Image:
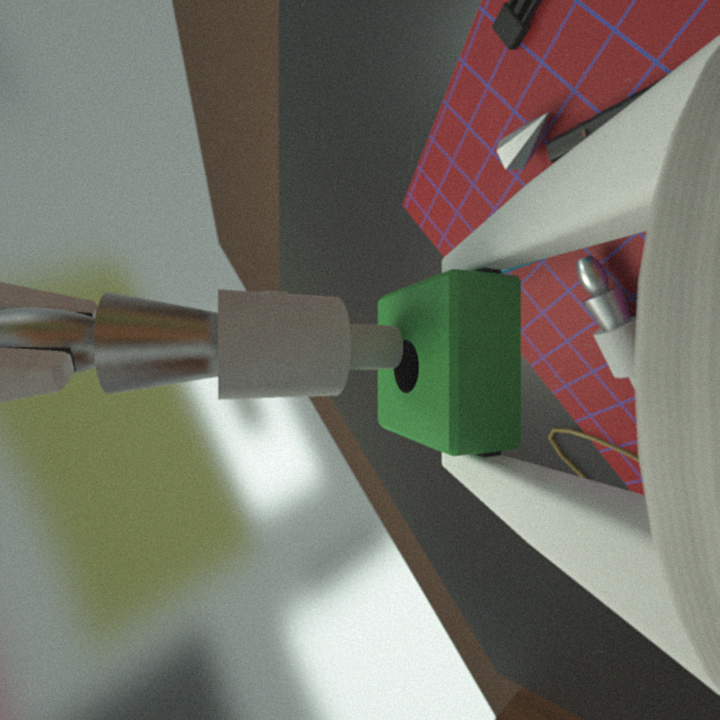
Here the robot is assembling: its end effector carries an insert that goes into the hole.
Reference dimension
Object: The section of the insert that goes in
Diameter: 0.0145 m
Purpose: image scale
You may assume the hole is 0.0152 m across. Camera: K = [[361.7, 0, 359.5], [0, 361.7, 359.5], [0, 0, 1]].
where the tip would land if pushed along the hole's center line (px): [394, 347]
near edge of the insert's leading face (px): [403, 346]
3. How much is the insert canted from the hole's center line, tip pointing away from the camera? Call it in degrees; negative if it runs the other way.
0
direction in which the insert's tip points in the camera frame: [0.93, 0.00, 0.36]
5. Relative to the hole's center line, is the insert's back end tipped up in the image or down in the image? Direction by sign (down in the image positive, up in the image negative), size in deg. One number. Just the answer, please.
0
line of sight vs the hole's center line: 62°
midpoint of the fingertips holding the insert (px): [84, 340]
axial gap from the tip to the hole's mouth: 0.5 mm
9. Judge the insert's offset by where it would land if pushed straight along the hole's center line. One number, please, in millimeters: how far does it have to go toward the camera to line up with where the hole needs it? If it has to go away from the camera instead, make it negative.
+7.5 mm
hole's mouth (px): [405, 366]
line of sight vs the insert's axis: 64°
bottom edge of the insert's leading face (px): [393, 367]
